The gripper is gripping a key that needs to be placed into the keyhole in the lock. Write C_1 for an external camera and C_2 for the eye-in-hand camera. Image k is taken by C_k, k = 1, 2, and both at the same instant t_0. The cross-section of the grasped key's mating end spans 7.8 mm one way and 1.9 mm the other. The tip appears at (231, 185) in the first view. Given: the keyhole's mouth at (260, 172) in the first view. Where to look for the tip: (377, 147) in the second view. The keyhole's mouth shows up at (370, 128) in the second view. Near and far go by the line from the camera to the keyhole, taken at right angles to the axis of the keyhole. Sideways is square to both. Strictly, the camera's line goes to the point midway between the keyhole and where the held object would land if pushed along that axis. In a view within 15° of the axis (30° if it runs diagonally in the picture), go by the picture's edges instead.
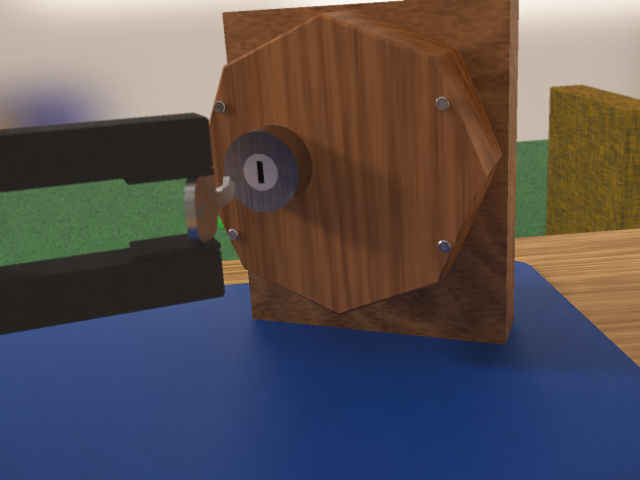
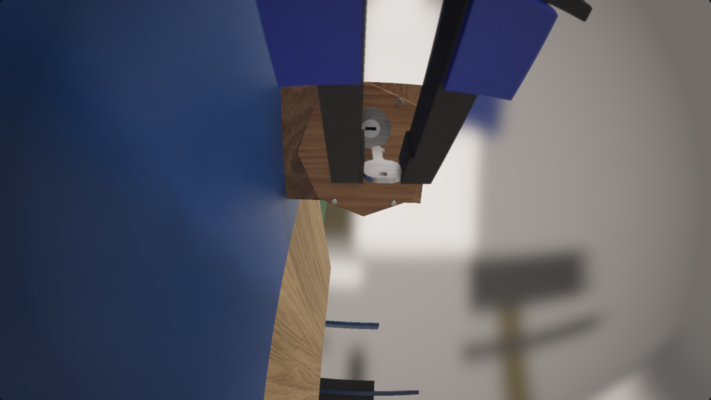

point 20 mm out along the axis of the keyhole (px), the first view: (235, 185)
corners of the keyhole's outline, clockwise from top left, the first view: (256, 161), (262, 161), (264, 183), (258, 183)
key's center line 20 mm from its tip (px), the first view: (212, 199)
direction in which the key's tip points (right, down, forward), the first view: [0.17, -0.27, 0.95]
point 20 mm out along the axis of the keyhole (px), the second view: (371, 132)
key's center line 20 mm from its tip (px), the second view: (380, 161)
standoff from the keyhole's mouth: 35 mm
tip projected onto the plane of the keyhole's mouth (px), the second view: (375, 138)
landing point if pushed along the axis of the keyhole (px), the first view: (276, 162)
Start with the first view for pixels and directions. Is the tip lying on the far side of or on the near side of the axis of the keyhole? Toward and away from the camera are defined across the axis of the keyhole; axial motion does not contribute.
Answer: near side
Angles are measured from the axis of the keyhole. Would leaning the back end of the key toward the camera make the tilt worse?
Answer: Yes
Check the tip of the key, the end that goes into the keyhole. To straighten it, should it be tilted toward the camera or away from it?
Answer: Toward the camera
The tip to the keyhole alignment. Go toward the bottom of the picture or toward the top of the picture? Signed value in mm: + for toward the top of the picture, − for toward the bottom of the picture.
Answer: -1
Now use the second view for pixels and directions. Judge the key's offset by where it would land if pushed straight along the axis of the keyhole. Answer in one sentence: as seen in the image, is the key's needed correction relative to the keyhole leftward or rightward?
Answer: Its needed correction is leftward.
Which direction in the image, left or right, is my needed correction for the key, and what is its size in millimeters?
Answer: Left, 4 mm
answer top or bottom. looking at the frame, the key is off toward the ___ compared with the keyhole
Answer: bottom
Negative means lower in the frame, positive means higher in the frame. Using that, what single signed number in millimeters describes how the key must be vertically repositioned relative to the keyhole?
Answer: +7 mm
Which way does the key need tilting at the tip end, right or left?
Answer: Right
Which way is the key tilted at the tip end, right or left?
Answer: Left
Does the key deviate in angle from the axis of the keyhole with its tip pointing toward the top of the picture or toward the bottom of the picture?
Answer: up
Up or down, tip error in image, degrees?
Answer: Up 11.7°
